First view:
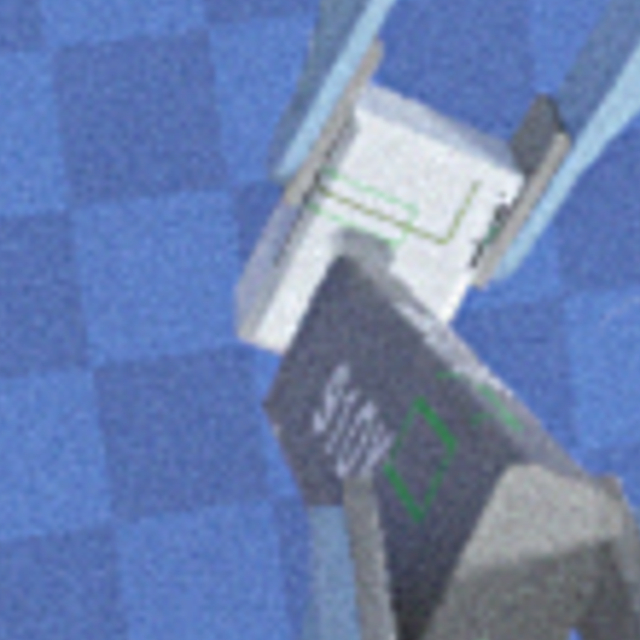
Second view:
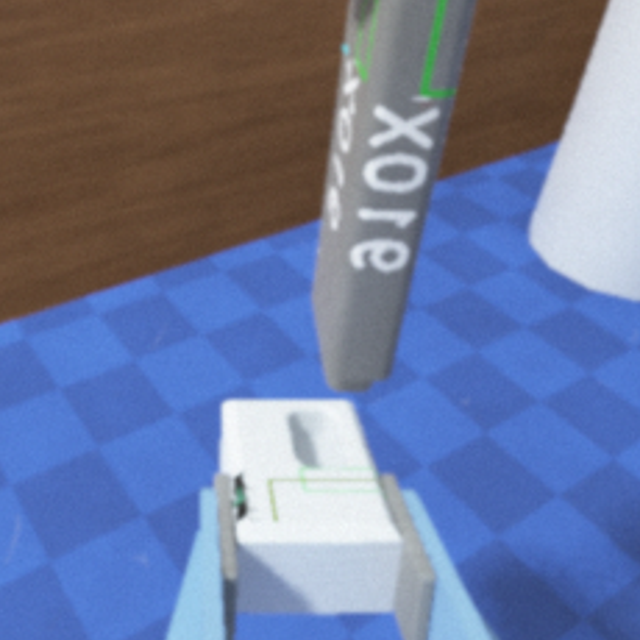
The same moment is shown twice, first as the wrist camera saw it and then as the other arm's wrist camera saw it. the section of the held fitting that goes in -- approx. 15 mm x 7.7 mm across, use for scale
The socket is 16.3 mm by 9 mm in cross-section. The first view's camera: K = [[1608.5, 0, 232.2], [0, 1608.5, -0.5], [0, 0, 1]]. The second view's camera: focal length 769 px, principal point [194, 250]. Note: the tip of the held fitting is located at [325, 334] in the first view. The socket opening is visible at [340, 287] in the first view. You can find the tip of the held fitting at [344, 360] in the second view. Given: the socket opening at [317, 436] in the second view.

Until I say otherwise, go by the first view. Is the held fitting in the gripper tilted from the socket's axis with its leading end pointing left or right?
Left
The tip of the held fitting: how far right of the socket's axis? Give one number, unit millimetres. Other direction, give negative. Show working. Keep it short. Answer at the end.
Leading end at [325, 334], socket at [340, 287]
Gap along the axis ≈ 14.9 mm
Pushed straight in, it lands at [316, 280]
Its miss has a component of 22.8 px left
Scale that way ≈ 7.78 px/mm
Offset = 22.8 / 7.78 = 2.9 mm
Answer: -2.9
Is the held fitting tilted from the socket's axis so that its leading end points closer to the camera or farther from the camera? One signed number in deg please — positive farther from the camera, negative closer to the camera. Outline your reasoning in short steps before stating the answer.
Leading end at [325, 334]
50 mm back along its center line: [427, 488]
If it were straight, that would be at [368, 593]
The difference has a component of 84.8 px closer to the camera
At about 9.8 px/mm, that's 84.8 / 9.8 = 8.7 mm
Its tail end leans asin(8.7 / 50) = 10° that way, so its leading end points farther from the camera
Answer: 10
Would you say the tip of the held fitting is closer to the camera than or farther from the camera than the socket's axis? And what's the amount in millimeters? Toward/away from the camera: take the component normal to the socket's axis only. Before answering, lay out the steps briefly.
The first view: leading end at [325, 334], socket at [340, 287]
The second view: leading end at [344, 360], socket at [317, 436]
Let g be the gap along the axis, d the offset away from the first view's camera, and s the offset to the right in the first view
s ≈ -2.9 mm
In the first view it looks 5.1 mm out along the axis: 0.44 g + 0.9 d + 0.01 s = 5.1
In the second view it looks 12.7 mm out along the axis: 0.81 g + 0.39 d - 0.44 s = 12.7
Solving: g = 14.9 mm, d = -1.6 mm
Answer: 1.6 mm closer
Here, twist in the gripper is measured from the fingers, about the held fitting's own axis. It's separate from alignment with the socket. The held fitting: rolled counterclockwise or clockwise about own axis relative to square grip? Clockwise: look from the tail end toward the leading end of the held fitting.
Clockwise
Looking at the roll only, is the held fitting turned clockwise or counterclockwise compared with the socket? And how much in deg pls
2 degrees clockwise
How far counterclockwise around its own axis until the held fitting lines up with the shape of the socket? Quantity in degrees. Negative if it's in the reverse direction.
2
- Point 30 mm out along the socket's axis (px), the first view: [364, 405]
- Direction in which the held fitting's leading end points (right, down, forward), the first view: [-0.12, -0.07, 0.99]
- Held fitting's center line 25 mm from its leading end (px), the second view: [366, 236]
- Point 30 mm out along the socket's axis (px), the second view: [333, 278]
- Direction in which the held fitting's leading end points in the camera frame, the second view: [-0.01, 0.81, 0.59]
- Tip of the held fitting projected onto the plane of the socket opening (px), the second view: [336, 435]
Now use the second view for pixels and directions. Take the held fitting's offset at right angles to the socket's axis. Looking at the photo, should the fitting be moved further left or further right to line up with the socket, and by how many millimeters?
Further left, 3.1 mm
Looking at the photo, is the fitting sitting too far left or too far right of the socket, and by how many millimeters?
Too far right, 3.1 mm
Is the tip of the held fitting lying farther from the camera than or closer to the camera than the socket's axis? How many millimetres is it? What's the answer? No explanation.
1.2 mm farther
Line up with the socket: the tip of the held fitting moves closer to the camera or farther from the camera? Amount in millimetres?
1.2 mm closer
